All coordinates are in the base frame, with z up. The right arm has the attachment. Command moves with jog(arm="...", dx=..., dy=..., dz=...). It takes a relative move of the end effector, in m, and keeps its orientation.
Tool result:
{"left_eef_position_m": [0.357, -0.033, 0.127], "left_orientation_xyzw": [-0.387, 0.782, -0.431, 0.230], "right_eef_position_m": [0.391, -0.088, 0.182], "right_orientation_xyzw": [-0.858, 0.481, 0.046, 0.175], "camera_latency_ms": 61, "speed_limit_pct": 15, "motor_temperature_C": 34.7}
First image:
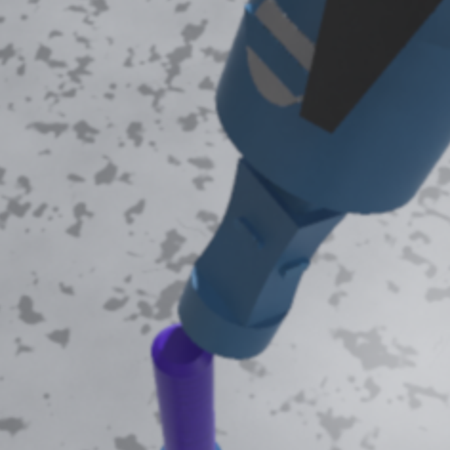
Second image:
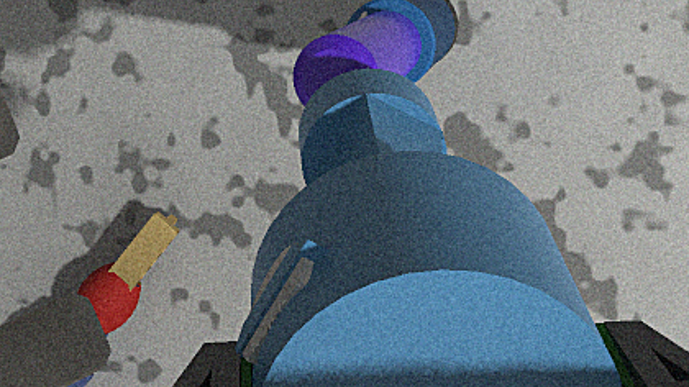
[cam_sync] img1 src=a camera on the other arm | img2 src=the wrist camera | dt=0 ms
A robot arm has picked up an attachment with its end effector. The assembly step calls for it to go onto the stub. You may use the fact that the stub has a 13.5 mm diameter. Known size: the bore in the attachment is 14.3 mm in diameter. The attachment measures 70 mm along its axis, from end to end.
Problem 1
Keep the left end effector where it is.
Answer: jog(arm="left", dx=0.000, dy=0.000, dz=0.000)
